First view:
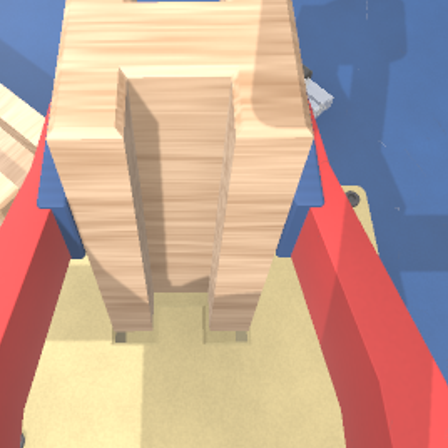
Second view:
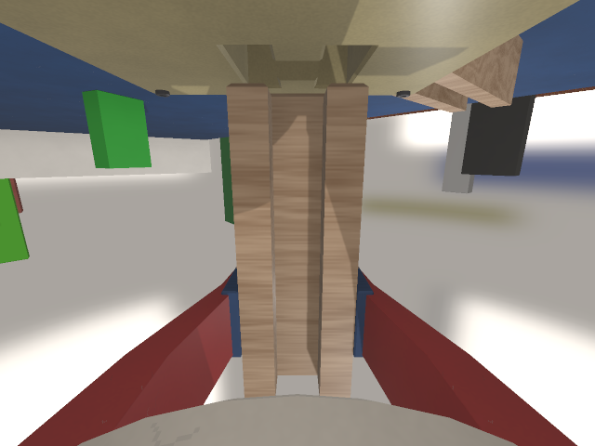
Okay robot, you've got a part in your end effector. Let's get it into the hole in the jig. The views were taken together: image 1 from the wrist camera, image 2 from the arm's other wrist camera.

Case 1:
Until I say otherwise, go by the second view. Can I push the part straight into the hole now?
Yes. It's lined up and straight, so push it straight in.
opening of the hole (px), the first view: (180, 276)
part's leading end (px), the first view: (180, 267)
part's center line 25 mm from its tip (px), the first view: (180, 233)
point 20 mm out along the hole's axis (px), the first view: (180, 251)
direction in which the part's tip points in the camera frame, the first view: [0.02, 0.57, 0.82]
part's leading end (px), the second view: (297, 98)
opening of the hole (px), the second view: (297, 71)
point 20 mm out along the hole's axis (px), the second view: (297, 136)
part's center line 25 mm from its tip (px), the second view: (297, 175)
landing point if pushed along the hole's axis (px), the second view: (297, 71)
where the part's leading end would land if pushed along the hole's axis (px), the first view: (180, 276)
